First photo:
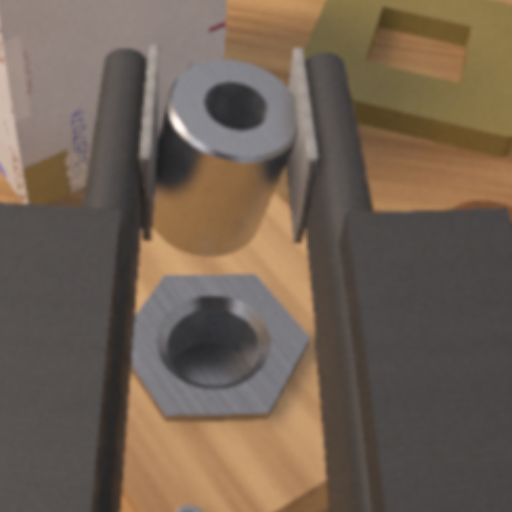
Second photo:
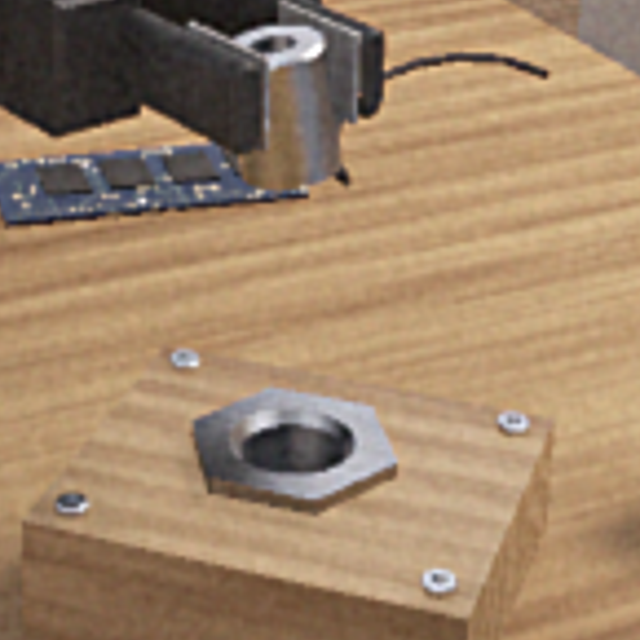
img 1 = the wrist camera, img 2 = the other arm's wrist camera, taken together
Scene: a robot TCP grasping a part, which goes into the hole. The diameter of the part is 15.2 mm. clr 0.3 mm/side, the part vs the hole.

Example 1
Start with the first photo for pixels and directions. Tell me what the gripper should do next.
Swing the part's upper end 9° left and 5° away from the camera, pivoting on its lower end. Shift the part 2.8 mm right and 5.7 mm away from the camera. Then slide it straight in.

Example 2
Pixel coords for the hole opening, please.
(213,340)

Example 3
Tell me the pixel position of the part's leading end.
(203,206)

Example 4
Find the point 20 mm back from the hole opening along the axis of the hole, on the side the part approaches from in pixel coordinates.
(219,274)

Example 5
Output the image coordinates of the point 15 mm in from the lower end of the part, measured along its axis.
(227,132)

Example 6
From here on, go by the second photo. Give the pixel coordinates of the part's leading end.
(292,167)

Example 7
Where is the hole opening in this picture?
(292,440)

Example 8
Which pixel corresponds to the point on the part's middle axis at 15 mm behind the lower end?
(277,74)

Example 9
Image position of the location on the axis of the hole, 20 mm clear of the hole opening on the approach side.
(296,323)

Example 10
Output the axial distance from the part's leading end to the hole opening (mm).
42.4 mm

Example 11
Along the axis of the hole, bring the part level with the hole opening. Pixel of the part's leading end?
(285,419)

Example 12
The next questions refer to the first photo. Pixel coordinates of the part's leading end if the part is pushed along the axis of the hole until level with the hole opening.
(195,368)
